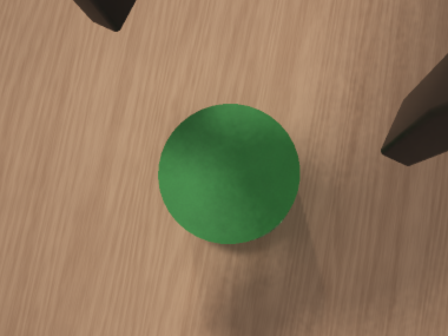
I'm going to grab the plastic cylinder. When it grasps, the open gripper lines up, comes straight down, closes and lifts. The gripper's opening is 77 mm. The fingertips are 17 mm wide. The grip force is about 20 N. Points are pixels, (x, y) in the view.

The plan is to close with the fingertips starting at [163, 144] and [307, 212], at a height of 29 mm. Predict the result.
It's held firmly, and lifts cleanly.
